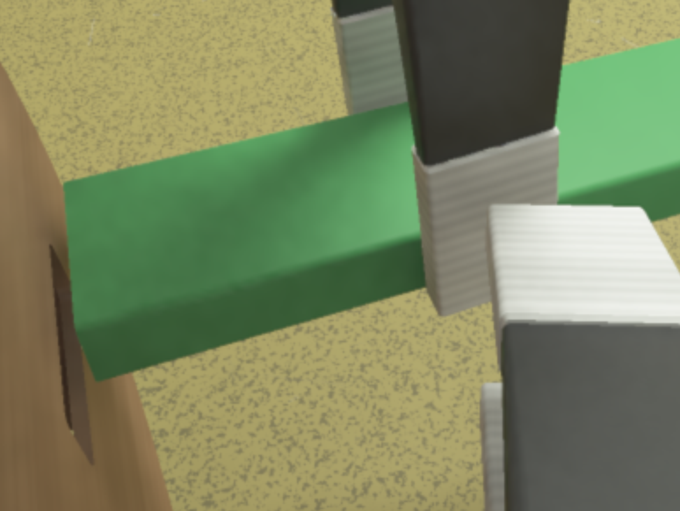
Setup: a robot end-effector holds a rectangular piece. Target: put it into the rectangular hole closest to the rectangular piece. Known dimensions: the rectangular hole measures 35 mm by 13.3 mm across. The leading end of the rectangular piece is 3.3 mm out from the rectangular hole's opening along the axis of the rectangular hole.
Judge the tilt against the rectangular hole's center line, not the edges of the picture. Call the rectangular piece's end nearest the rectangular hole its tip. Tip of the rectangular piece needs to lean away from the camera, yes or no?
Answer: Yes
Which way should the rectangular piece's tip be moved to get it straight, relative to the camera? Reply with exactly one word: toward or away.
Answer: away
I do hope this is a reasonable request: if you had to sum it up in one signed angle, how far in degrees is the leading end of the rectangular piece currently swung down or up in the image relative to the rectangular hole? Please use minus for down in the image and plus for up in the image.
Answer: +2.3°
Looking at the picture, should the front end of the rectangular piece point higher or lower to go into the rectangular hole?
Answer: lower
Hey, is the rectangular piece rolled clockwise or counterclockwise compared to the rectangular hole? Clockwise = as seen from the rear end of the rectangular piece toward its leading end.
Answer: Clockwise
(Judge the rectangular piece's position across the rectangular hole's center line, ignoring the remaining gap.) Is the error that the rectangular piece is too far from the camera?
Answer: Yes
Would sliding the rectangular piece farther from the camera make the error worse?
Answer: Yes
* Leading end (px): [79, 276]
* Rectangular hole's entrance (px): [70, 348]
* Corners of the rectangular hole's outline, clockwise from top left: [48, 238], [74, 290], [95, 471], [65, 422]
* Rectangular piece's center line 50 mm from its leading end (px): [383, 197]
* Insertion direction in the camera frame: [-0.94, 0.27, -0.22]
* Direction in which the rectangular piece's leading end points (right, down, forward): [-0.94, 0.23, -0.25]
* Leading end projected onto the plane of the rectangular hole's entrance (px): [57, 282]
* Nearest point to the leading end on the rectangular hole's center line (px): [92, 341]
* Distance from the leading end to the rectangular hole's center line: 11.0 mm
